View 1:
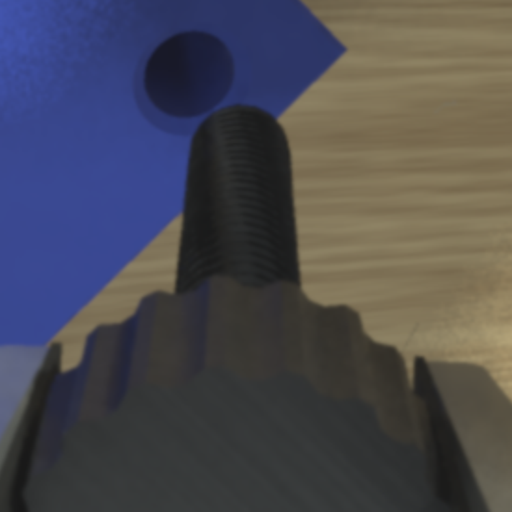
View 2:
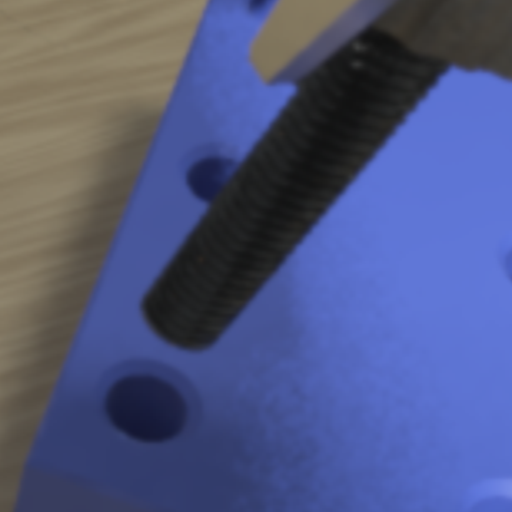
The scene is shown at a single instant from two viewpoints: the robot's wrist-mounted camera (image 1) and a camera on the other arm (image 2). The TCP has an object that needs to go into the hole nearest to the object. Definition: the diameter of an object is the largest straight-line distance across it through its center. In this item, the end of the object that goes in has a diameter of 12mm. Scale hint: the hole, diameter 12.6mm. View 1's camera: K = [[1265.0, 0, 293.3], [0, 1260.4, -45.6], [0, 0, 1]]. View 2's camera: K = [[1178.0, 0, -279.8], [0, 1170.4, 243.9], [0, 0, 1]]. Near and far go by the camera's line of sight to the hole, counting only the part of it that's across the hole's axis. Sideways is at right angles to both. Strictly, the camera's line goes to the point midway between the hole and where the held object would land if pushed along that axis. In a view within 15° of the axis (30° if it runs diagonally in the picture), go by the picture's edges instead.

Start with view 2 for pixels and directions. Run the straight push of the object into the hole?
No. Swing the object's back end 13 deg left and 11 deg to the near side, pivoting on its leading end. Then guide it straight in.
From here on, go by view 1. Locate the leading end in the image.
(240, 149)
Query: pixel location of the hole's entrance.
(193, 79)
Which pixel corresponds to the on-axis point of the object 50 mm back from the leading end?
(236, 393)
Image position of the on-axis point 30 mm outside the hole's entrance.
(259, 178)
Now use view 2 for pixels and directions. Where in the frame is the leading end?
(177, 320)
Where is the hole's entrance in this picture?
(148, 401)
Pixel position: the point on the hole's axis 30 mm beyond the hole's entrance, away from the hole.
(189, 288)
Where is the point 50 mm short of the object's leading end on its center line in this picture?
(394, 48)
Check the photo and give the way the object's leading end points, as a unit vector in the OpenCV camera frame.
[-0.19, 0.65, 0.73]
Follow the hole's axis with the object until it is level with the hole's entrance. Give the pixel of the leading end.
(148, 401)
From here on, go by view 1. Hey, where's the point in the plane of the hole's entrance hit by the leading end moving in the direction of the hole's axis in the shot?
(193, 79)
